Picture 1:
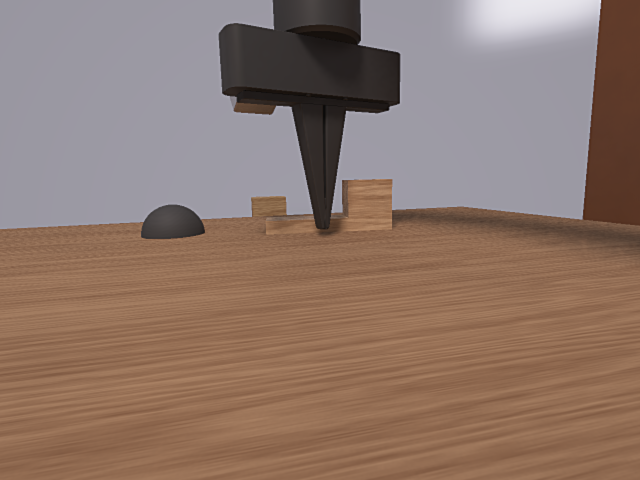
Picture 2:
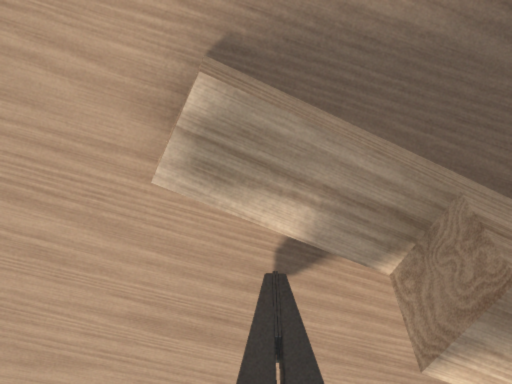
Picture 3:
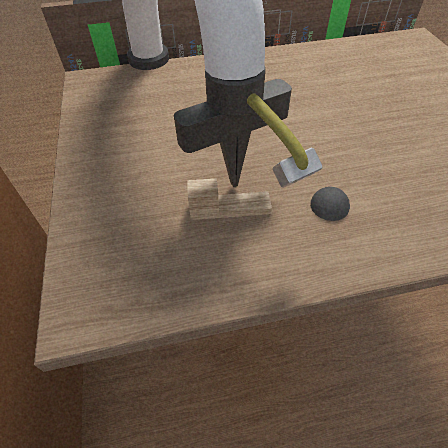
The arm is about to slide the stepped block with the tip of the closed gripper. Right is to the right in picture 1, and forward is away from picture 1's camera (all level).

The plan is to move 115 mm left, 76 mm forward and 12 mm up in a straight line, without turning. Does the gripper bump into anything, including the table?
Yes.
